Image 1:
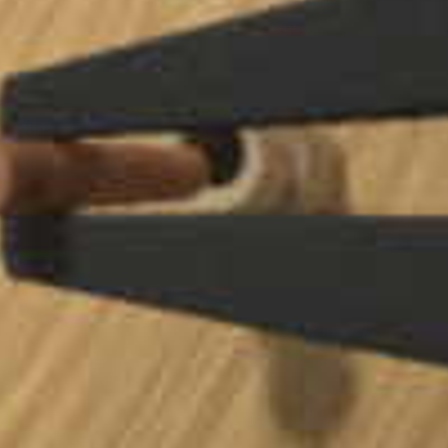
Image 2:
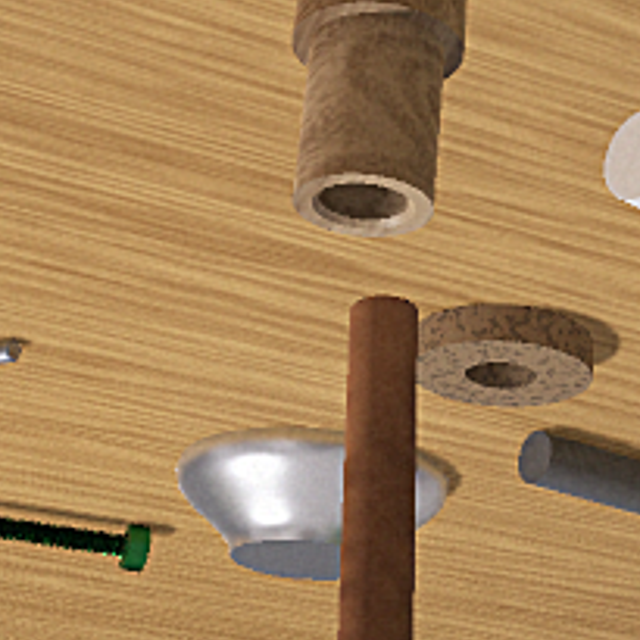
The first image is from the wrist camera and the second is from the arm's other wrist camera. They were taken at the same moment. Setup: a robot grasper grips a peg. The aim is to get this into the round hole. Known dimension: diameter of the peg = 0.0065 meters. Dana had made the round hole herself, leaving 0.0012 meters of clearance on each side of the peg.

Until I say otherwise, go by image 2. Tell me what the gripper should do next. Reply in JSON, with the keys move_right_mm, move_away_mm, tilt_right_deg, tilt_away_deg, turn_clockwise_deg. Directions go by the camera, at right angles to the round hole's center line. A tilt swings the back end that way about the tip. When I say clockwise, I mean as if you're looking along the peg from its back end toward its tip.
{"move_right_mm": -2.9, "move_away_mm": 0.0, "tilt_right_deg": -3, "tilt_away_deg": 1, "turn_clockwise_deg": 0}
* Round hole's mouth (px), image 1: (210,154)
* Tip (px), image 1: (183,173)
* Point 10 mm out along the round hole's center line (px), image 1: (188,149)
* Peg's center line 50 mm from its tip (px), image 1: (22,177)
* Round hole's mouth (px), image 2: (363,206)
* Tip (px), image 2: (383,307)
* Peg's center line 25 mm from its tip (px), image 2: (377,575)
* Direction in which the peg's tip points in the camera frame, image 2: [-0.01, -0.84, 0.54]
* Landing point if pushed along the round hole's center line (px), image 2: (392,208)
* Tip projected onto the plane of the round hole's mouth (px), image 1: (207,177)
